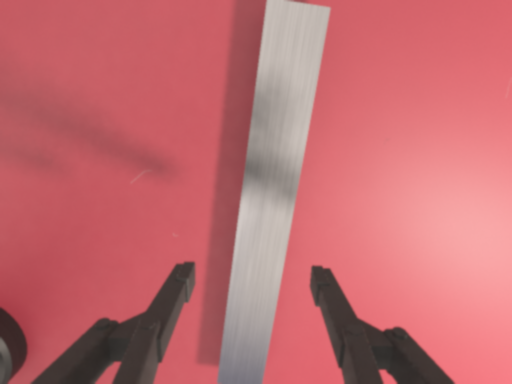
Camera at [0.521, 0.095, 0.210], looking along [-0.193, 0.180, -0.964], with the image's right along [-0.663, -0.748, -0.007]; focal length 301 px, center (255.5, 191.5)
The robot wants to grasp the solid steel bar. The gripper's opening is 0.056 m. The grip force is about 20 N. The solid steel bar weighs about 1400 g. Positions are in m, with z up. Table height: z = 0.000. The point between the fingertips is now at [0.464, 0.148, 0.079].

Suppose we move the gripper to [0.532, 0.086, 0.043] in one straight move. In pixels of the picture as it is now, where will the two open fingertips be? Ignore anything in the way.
[203, 80] and [310, 83]

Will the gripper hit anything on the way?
No

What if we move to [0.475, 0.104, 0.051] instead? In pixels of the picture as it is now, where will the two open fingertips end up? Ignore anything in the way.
[250, 185] and [352, 188]

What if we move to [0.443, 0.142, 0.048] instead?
[239, 262] and [332, 265]
